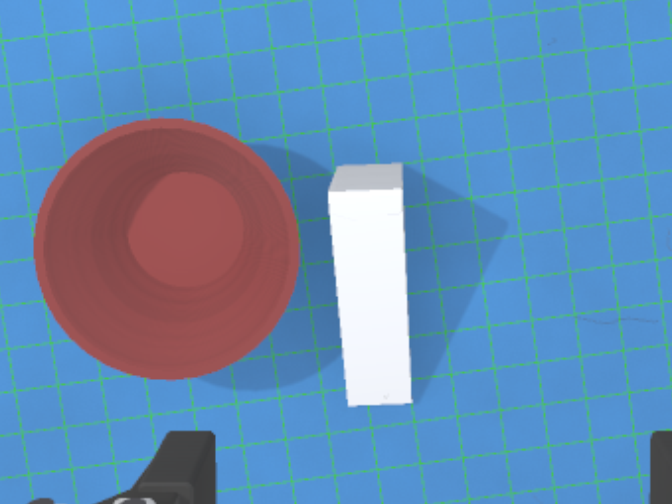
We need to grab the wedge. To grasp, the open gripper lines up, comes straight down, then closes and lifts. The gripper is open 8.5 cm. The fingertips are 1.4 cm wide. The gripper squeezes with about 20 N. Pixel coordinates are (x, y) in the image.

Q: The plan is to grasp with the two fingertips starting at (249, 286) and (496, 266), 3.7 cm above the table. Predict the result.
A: The fingers miss it, and close on air.
